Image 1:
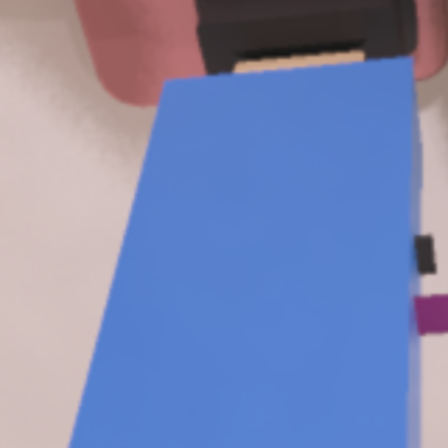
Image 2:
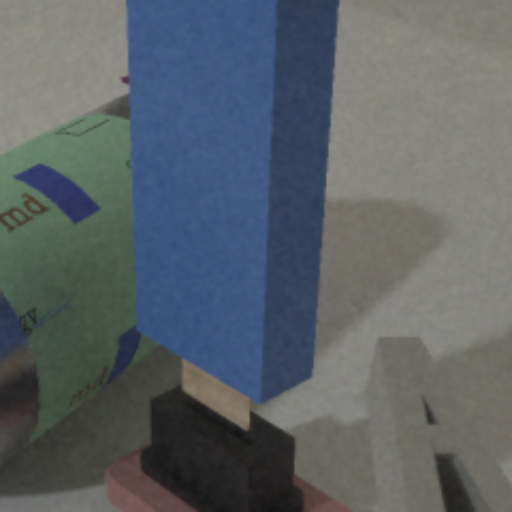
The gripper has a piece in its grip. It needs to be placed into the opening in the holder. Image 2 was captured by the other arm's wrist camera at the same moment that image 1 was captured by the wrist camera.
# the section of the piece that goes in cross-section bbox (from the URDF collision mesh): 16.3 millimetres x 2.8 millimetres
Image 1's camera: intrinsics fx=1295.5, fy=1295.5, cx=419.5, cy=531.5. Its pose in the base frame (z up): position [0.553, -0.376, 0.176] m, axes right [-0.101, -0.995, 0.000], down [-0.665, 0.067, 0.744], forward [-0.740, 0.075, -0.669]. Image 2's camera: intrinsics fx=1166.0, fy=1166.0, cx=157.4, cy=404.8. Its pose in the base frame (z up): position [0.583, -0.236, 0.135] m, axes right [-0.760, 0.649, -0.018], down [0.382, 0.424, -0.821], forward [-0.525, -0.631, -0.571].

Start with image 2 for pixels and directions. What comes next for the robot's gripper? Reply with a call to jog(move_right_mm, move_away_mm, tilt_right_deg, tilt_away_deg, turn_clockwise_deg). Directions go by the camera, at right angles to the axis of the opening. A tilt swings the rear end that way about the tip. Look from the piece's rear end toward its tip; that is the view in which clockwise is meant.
jog(0.1, -0.2, 0, 0, 0)
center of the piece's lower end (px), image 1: (301, 67)
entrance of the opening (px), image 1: (301, 57)
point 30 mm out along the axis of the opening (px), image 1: (284, 191)
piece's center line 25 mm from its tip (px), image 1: (287, 178)
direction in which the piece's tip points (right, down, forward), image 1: [0.00, -0.74, 0.67]
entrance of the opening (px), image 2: (221, 419)
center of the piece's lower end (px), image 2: (220, 407)
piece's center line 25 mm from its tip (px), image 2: (223, 276)
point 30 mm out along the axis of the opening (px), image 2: (223, 261)
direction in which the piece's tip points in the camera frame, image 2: [0.02, 0.82, 0.57]
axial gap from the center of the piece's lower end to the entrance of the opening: 2 mm
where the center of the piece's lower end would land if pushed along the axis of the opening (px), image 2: (220, 418)
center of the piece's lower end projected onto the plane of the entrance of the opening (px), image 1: (302, 58)
